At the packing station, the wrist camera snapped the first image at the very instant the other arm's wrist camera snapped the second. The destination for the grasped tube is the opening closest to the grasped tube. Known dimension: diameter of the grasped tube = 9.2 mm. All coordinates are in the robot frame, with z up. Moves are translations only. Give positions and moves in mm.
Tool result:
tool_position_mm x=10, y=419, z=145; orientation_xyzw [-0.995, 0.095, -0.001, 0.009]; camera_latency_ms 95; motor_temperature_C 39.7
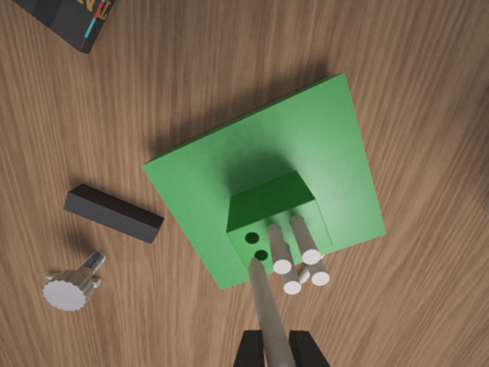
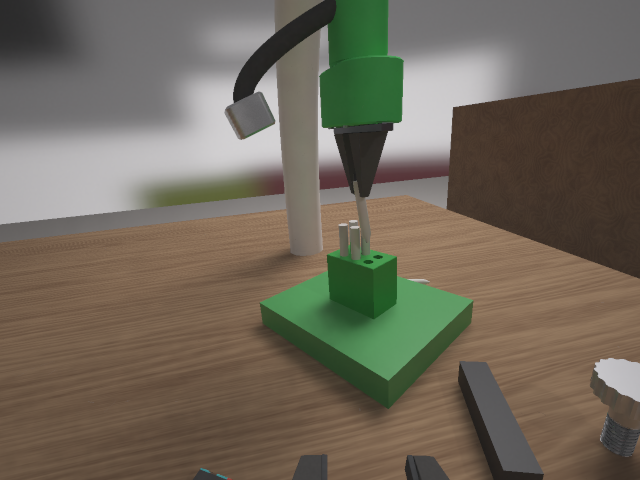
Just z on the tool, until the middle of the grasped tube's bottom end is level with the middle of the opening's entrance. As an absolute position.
x=10, y=419, z=125
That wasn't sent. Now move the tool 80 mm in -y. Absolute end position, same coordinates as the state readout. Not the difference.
x=10, y=339, z=145
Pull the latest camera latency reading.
95 ms
